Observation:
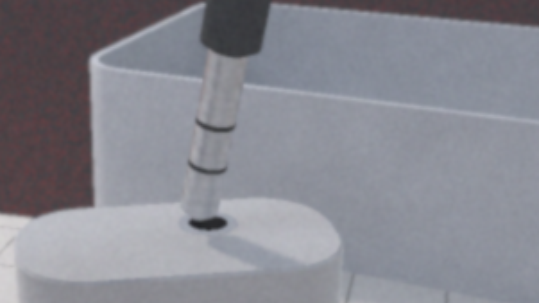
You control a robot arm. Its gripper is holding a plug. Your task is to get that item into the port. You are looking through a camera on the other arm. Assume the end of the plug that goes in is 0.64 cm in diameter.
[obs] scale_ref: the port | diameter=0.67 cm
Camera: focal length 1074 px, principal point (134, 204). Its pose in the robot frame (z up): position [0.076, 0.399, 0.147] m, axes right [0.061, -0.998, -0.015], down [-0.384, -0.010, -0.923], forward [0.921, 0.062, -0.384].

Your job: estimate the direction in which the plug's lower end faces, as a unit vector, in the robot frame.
[0.13, 0.15, -0.98]
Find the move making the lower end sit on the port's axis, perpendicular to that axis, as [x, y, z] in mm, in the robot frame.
[3.2, -1.6, 0.0]
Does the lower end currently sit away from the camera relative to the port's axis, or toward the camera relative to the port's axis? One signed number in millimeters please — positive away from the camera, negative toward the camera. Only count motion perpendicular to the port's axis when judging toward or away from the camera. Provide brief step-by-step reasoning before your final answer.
Lower end at (198, 213), port at (207, 223)
Gap along the axis ≈ 3.2 mm
Pushed straight in, it lands at (198, 230)
Its miss has a component of 7.7 px toward the camera
Scale that way ≈ 2.41 px/mm
Offset = 7.7 / 2.41 = 3.2 mm
So: -3.2
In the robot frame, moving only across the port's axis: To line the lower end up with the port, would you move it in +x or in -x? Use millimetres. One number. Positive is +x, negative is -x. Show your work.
Move right ≈ 1.6 mm, along [0.00, -1.00, 0.00]
Move away from the camera ≈ 3.2 mm, along [1.00, 0.00, 0.00]
x: 1.6 × 0.0 + 3.2 × 1.0 = 3.2 mm
So: 3.2
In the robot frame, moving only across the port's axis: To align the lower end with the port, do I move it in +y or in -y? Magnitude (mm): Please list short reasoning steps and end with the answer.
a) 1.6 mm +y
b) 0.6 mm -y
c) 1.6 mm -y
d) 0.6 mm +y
Move right ≈ 1.6 mm, along [0.00, -1.00, 0.00]
Move away from the camera ≈ 3.2 mm, along [1.00, 0.00, 0.00]
y: 1.6 × -1.0 + 3.2 × 0.0 = -1.6 mm
So: c
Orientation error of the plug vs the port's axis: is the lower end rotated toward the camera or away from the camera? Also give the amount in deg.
Away, 7°
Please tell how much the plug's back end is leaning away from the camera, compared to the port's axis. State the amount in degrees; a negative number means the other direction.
-7
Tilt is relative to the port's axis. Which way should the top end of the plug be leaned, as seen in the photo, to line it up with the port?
Left
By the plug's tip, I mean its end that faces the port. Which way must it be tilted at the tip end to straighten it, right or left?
right
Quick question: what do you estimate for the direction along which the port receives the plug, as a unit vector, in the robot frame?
[0.00, 0.00, -1.00]
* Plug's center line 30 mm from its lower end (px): (230, 43)
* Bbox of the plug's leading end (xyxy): [185, 206, 211, 220]
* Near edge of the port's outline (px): (207, 231)
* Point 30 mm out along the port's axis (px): (210, 48)
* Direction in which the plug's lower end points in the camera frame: [-0.13, 0.85, 0.50]
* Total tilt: 11°
